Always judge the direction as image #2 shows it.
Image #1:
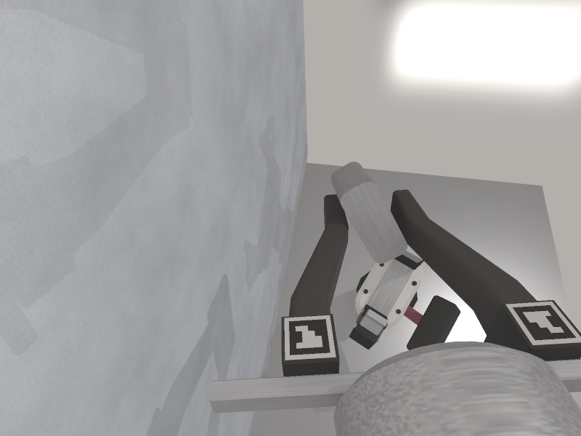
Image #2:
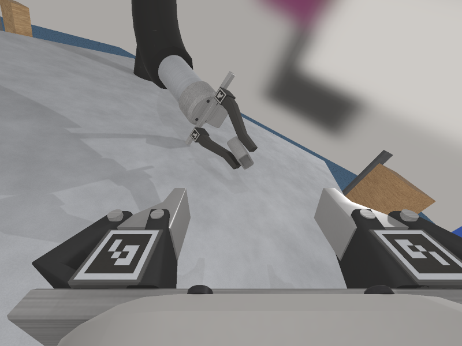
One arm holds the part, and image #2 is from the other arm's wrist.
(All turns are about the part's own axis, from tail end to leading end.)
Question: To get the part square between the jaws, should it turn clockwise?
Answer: No
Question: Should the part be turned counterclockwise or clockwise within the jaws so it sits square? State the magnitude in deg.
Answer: Counterclockwise, 27°
